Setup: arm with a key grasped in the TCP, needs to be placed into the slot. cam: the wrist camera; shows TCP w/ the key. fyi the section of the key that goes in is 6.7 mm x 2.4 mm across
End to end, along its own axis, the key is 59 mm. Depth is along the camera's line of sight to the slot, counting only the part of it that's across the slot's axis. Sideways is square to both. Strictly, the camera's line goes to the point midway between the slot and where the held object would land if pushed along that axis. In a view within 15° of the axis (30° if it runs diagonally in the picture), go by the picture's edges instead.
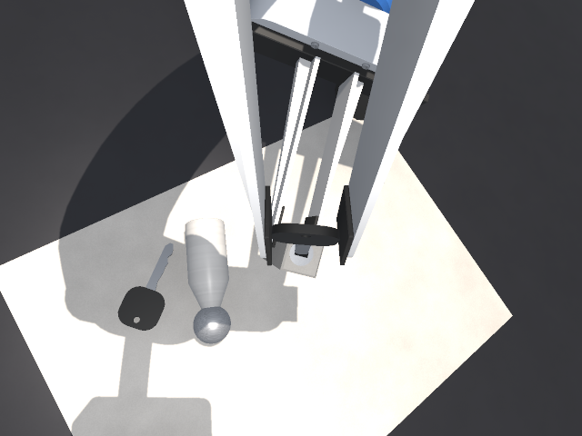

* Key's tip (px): (300, 251)
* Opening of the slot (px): (301, 253)
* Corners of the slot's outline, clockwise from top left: (295, 248), (308, 252), (307, 258), (294, 254)
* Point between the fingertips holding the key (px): (305, 241)
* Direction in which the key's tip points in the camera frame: [-0.01, 0.22, 0.97]
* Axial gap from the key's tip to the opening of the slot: 1.4 mm
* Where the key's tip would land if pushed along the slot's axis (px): (299, 251)

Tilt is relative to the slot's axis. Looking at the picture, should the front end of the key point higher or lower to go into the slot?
higher

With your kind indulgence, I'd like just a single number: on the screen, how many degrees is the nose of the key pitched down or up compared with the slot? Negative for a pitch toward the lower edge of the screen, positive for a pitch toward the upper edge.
-8°

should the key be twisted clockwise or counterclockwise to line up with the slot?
clockwise

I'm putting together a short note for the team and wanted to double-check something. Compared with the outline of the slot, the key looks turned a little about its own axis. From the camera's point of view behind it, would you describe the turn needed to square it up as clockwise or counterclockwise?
Clockwise

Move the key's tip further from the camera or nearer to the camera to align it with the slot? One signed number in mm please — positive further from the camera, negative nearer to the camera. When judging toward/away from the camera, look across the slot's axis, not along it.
1.2

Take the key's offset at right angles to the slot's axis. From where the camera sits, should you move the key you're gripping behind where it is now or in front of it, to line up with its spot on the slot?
Behind

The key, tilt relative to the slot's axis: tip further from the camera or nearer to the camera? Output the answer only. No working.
Further
